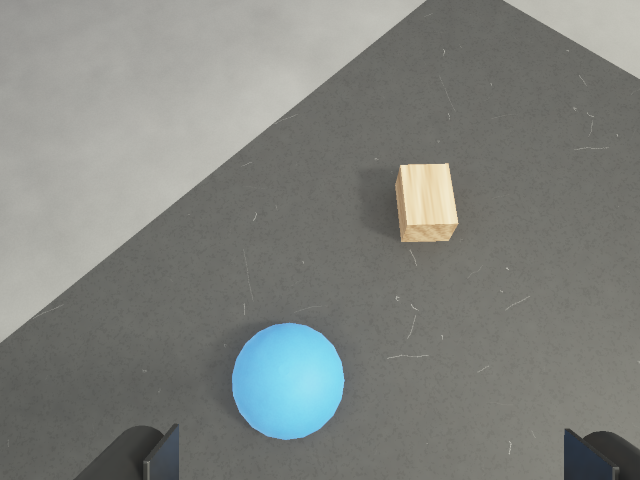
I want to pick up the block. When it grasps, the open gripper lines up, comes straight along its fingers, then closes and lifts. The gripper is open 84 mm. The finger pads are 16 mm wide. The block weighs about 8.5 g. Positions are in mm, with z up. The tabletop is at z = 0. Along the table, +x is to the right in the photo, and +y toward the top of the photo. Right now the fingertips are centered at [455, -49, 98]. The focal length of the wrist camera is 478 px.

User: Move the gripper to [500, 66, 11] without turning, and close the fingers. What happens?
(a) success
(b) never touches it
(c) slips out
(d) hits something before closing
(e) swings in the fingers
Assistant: a

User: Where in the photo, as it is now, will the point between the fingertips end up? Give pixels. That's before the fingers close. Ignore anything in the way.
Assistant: [437, 200]

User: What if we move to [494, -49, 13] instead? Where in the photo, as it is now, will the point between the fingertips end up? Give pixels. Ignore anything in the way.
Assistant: [454, 461]

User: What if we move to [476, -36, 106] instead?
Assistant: [471, 399]
